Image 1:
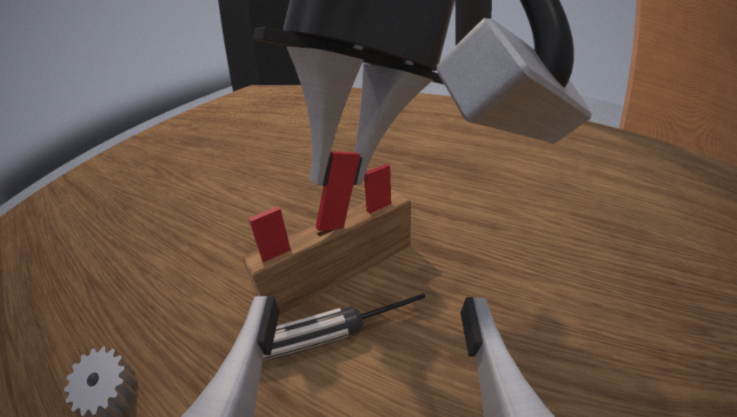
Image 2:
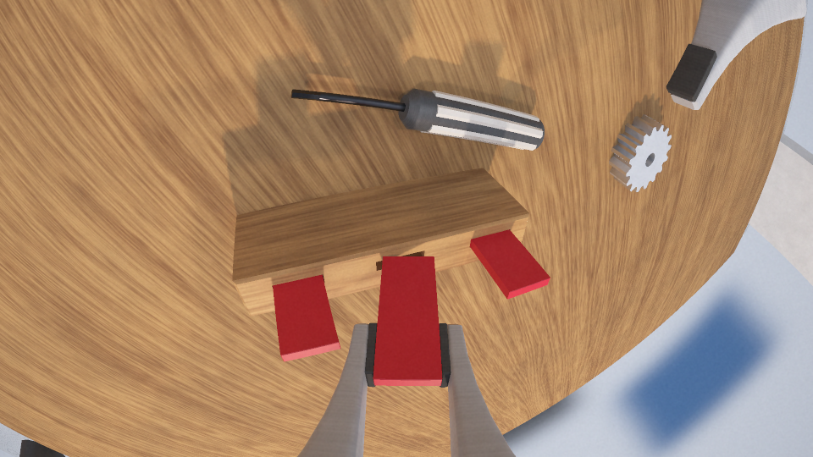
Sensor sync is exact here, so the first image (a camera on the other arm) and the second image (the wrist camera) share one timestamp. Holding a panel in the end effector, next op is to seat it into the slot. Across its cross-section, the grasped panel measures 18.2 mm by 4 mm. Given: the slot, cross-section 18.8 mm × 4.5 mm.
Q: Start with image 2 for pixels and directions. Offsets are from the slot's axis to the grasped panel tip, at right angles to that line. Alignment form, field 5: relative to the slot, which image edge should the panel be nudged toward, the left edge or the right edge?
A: Left edge
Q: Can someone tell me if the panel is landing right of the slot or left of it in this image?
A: It's landing right of it.
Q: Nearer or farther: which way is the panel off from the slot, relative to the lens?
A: Nearer
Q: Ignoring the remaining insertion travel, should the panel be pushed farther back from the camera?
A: Yes.
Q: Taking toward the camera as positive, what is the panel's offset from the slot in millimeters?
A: 1.9 mm
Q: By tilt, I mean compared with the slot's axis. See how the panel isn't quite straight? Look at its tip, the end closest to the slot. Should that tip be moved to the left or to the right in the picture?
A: Left
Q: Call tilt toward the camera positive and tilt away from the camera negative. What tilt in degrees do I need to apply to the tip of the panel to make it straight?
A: +7°
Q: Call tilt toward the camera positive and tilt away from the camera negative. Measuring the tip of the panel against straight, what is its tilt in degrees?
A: -7°
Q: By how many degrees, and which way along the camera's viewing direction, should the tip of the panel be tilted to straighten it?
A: 7° toward the camera
